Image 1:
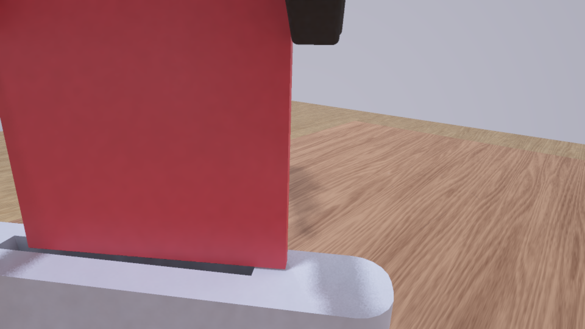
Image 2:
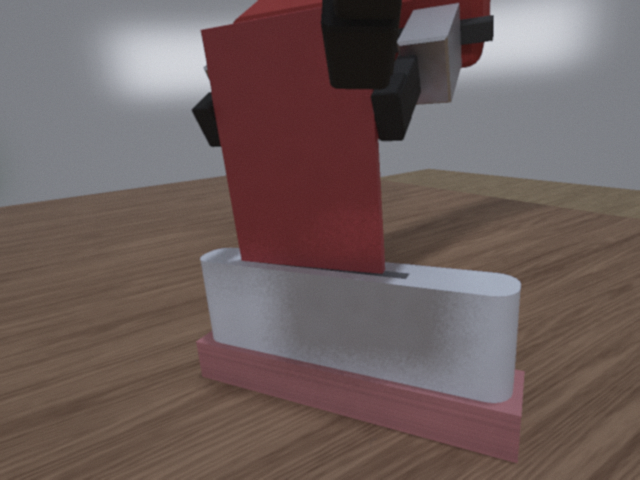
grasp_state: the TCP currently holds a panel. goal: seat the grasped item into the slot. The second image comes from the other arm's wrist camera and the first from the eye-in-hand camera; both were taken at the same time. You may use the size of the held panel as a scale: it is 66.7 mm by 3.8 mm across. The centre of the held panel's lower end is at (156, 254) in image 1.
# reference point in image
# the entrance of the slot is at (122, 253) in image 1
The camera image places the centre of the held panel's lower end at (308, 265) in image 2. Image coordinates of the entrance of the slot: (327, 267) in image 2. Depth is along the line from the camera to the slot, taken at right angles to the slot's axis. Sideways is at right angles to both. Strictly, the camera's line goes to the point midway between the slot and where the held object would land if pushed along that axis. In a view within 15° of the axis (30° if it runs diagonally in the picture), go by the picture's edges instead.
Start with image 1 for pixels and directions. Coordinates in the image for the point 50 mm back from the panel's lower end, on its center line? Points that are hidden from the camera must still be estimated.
(135, 46)

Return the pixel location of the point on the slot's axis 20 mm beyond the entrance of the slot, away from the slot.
(109, 181)

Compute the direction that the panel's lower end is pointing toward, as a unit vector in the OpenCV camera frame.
[-0.03, 0.96, 0.28]

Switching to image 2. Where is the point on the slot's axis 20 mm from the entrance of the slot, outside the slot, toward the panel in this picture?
(324, 221)

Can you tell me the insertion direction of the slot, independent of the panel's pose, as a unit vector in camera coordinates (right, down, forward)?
[0.07, 0.95, 0.29]

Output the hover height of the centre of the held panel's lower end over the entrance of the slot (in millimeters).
0.4 mm

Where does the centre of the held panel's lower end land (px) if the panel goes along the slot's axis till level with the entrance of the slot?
(308, 266)

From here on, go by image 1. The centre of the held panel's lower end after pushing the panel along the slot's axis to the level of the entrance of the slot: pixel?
(156, 255)

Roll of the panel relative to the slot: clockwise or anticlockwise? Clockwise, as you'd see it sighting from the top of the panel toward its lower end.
Anticlockwise

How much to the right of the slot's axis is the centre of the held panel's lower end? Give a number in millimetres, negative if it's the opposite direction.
7.5

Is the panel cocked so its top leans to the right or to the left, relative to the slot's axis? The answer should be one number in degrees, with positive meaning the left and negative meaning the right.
-2.0

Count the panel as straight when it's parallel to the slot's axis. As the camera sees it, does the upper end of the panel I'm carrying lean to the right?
Yes

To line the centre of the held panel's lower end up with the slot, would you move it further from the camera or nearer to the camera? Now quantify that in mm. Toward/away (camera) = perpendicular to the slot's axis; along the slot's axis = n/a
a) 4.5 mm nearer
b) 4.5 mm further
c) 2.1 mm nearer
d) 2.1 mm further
b

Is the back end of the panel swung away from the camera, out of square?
Yes

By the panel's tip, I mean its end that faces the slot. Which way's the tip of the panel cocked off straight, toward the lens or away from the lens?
Toward

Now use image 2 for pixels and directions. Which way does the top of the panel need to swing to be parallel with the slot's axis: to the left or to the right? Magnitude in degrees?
Right, 1.7°

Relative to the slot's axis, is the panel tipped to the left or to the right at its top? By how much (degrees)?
Left, 1.7°
